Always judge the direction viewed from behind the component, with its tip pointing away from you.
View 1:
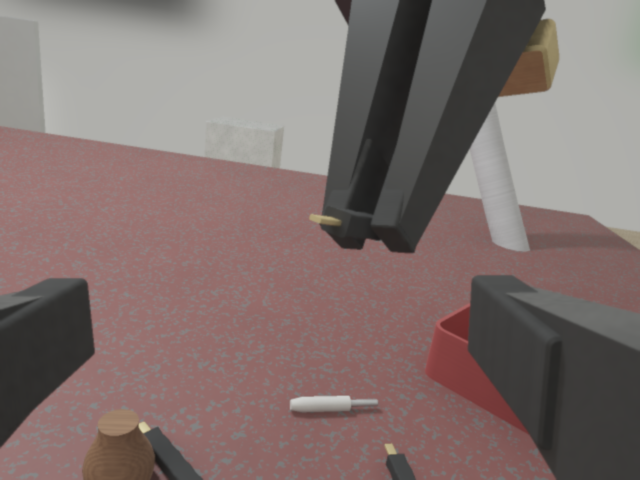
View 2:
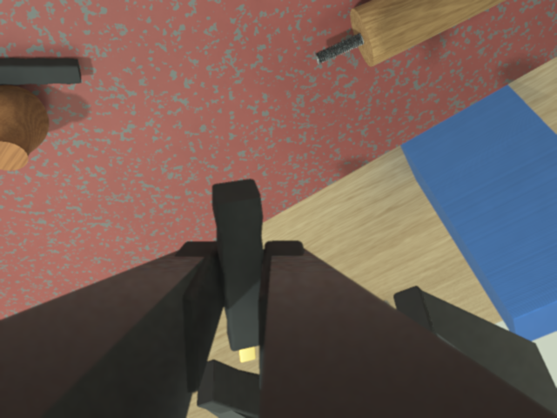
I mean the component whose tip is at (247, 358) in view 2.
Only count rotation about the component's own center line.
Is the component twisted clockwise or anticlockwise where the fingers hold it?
anticlockwise

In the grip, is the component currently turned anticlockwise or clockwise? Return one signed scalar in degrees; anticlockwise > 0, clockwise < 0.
15.0
